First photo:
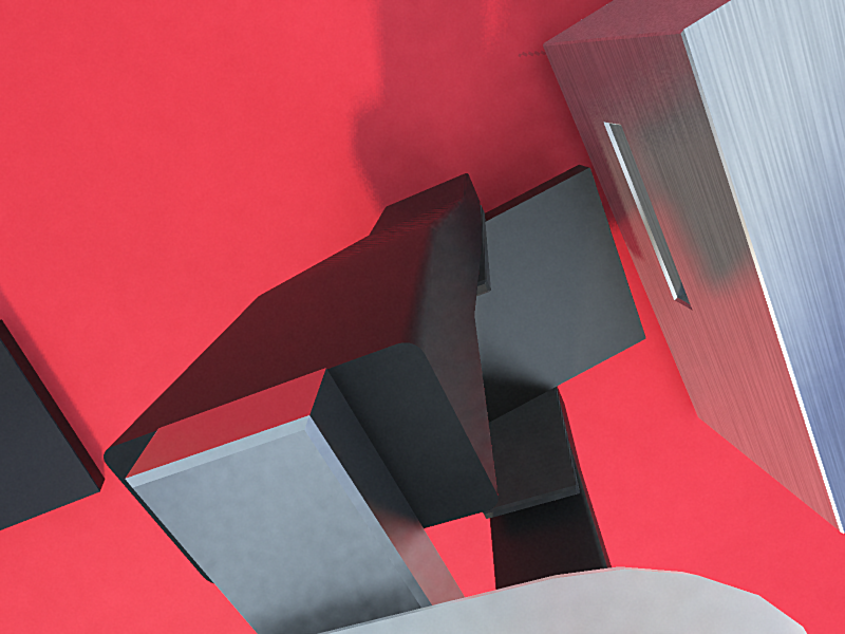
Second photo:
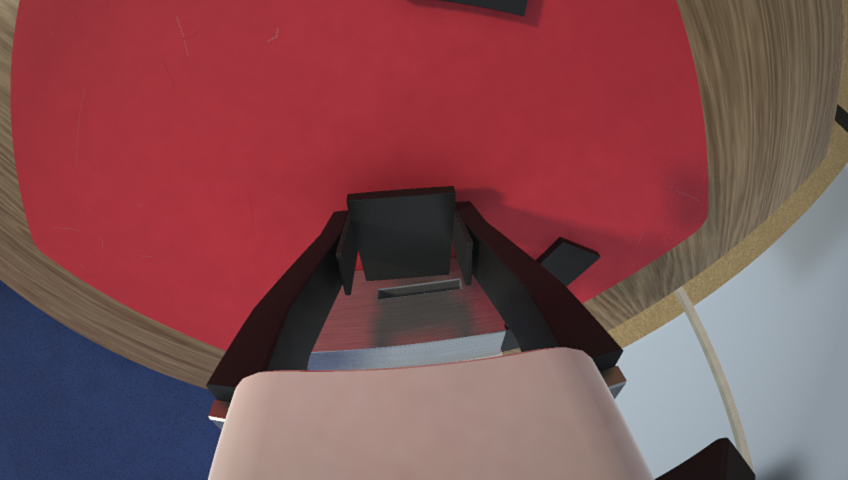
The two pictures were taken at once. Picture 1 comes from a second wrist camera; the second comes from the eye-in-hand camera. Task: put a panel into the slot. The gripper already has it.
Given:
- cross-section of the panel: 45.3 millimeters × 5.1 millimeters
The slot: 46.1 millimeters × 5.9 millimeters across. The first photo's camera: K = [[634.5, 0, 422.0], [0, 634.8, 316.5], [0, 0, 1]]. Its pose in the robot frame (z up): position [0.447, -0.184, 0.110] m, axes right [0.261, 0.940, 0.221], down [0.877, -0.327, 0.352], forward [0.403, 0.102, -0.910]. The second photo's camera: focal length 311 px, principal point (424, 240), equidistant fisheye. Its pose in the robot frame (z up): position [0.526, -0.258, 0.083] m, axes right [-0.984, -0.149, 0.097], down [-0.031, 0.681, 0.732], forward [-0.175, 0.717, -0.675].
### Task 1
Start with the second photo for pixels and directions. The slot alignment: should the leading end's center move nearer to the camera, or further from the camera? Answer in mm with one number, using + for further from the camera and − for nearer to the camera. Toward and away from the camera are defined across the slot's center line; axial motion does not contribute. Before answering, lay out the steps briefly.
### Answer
The second photo: leading end at (407, 274), slot at (419, 289)
The first photo: leading end at (614, 255), slot at (650, 220)
Let g be the gap along the axis, d the offset away from the second photo's camera, and s the offset to the right in the second photo
s ≈ -4.9 mm
In the second photo it looks 8.9 mm out along the axis: 0.55 g + 0.83 d + 0.02 s = 8.9
In the first photo it looks 10.4 mm out along the axis: 0.93 g + 0.33 d - 0.14 s = 10.4
Solving: g = 8.6 mm, d = 5.1 mm
=> -5.1
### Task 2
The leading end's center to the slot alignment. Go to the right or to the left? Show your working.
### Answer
Leading end at (407, 274), slot at (419, 289)
Gap along the axis ≈ 8.6 mm
Pushed straight in, it lands at (409, 283)
Its miss has a component of 8.7 px to the left
Scale that way ≈ 1.78 px/mm
Offset = 8.7 / 1.78 = 4.9 mm
=> right
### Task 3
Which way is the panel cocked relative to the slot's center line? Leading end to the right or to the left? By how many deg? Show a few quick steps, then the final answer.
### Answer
Leading end at (407, 274)
50 mm back along its center line: (401, 204)
If it were straight, that would be at (392, 205)
The difference has a component of 9.1 px to the right
At about 2.34 px/mm, that's 9.1 / 2.34 = 3.9 mm
Its back end leans asin(3.9 / 50) = 4° that way, so its leading end points to the left
=> left, 4 degrees
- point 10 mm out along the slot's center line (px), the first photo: (611, 244)
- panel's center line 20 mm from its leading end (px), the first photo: (538, 295)
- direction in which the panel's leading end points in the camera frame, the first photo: [0.89, -0.46, 0.03]
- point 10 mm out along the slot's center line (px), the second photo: (417, 278)
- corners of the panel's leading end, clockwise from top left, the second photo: (366, 274), (447, 267), (449, 274), (366, 281)
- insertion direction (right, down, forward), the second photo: [0.09, 0.67, 0.74]
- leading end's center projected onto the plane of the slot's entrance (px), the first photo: (646, 235)
